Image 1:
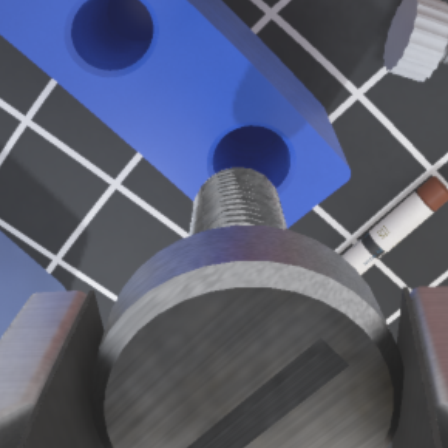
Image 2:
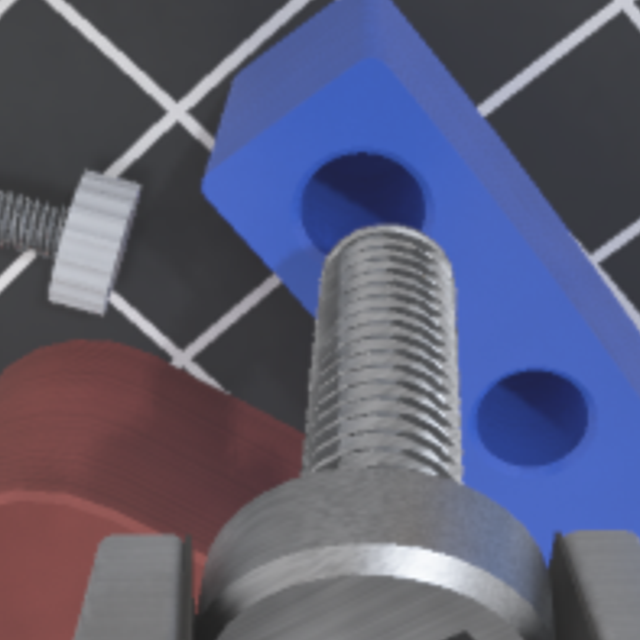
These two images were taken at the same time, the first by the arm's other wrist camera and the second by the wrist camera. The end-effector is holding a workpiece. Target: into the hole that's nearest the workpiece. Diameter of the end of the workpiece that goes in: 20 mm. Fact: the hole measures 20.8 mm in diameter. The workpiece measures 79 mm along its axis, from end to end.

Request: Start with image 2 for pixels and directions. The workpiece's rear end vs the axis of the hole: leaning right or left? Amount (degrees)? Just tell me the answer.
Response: 2° left
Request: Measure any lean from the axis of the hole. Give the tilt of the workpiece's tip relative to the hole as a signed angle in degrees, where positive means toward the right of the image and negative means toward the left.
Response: +2°
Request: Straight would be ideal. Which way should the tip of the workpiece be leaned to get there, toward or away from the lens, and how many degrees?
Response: Away from the lens, 7°
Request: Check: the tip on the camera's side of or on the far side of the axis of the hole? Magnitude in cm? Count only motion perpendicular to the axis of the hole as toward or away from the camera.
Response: 0.01 cm to the camera's side
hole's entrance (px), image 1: (251, 163)
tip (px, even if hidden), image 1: (237, 206)
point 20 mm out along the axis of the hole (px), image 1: (252, 193)
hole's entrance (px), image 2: (362, 213)
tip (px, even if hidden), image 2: (388, 278)
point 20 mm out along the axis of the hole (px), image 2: (363, 262)
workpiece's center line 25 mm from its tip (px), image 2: (385, 377)
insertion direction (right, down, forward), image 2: [0.08, -0.64, 0.76]
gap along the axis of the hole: 2.62 cm
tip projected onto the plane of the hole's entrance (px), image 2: (385, 213)
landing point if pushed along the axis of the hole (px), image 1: (238, 165)
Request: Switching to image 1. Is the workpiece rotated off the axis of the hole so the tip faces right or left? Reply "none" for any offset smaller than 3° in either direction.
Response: none
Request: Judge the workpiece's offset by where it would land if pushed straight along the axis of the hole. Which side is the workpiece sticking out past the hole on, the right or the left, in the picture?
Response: left
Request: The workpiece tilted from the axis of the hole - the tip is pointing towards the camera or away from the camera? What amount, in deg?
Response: 7° away
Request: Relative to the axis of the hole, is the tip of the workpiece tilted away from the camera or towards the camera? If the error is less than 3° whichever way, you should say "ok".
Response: away
